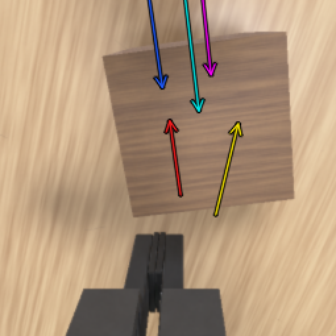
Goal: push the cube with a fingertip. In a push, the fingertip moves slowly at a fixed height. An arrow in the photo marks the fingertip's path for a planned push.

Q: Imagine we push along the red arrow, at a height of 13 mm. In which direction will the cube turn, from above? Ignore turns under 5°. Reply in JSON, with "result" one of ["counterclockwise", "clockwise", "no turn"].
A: {"result": "clockwise"}
